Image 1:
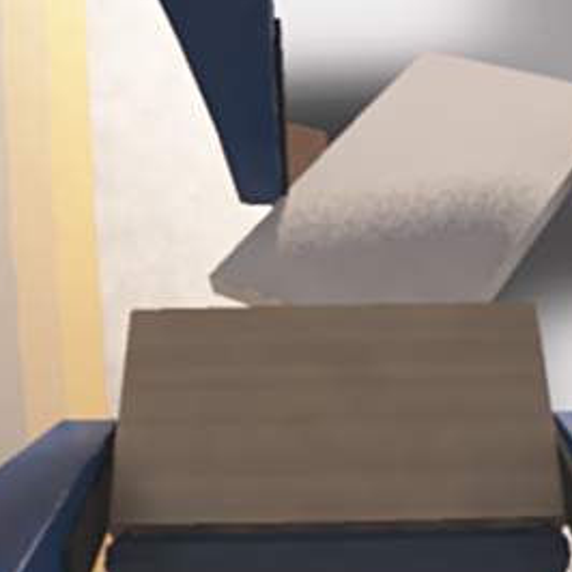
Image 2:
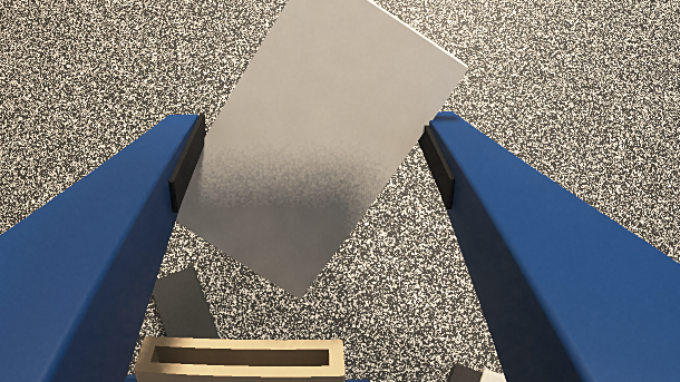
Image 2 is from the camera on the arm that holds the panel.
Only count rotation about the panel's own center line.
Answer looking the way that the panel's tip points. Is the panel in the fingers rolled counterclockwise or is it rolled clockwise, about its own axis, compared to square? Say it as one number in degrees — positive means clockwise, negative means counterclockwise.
9
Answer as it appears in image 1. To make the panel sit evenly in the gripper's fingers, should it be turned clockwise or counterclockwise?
Clockwise
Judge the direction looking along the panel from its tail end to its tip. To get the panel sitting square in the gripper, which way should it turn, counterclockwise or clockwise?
Counterclockwise
